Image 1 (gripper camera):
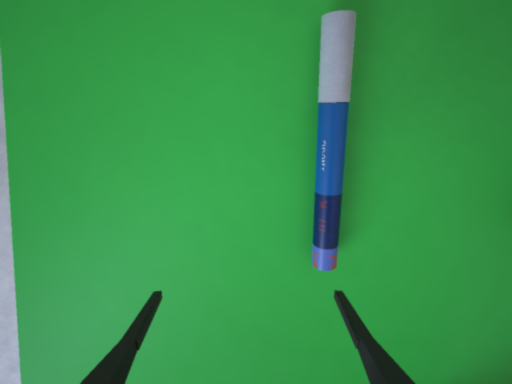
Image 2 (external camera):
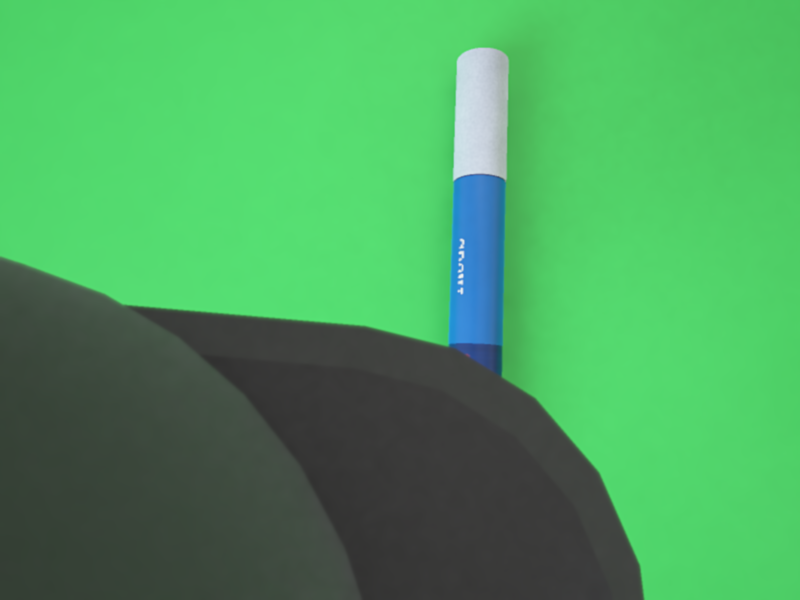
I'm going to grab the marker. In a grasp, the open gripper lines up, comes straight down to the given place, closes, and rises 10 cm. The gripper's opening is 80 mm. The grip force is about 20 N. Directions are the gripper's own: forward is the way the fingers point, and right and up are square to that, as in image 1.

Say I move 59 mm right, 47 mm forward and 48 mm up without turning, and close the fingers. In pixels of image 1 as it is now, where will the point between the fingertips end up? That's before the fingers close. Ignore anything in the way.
[350, 169]

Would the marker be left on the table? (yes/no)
no
